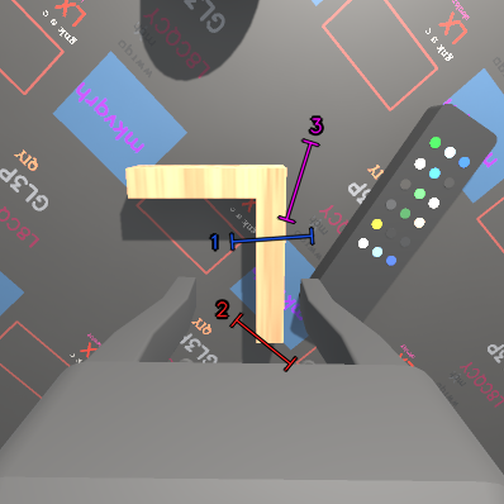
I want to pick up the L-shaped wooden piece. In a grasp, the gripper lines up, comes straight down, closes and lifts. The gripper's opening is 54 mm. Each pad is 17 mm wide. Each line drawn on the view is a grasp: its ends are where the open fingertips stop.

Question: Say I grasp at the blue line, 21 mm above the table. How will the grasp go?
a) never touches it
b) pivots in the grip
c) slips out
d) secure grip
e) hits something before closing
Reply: d
